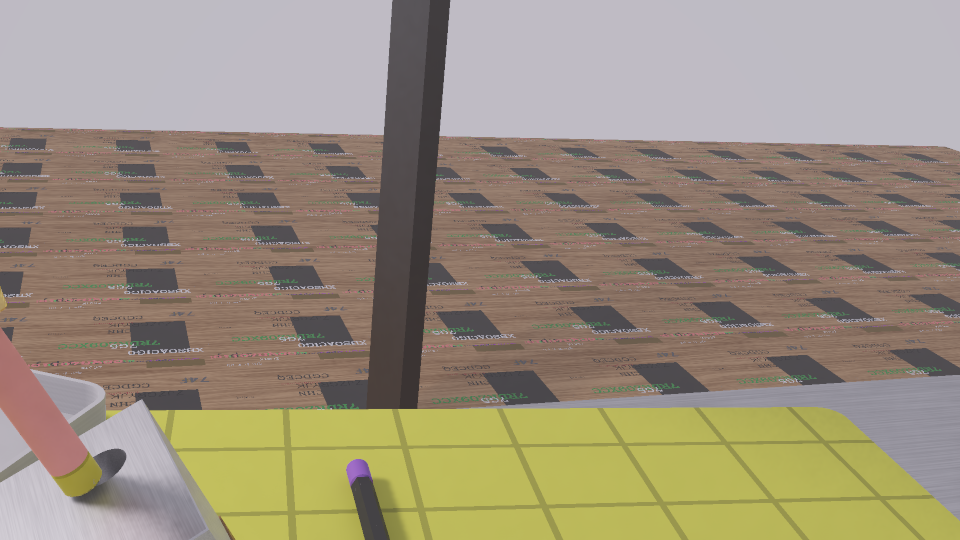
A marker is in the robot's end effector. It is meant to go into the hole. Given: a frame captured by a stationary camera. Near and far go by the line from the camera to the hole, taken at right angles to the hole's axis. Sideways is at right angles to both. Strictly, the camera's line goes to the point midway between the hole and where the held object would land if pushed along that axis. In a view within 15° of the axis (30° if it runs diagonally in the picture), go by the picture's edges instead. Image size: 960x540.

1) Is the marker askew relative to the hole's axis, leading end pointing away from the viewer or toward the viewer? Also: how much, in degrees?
0°

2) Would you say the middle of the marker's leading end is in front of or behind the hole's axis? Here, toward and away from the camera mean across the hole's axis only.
in front

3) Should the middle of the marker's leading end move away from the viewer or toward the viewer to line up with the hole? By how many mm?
away, 4.5 mm

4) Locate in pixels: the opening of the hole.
(101, 468)

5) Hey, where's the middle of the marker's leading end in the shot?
(84, 483)

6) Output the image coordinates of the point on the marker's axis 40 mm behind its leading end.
(7, 378)

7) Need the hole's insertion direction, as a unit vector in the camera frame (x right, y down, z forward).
[0.32, 0.80, 0.51]

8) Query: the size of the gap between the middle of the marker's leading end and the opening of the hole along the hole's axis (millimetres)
1.4 mm

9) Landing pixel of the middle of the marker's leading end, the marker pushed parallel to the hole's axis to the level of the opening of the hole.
(87, 487)

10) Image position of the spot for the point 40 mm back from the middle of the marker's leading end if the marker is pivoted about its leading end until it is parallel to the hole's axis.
(7, 377)

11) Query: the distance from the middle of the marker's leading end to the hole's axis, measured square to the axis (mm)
7.4 mm
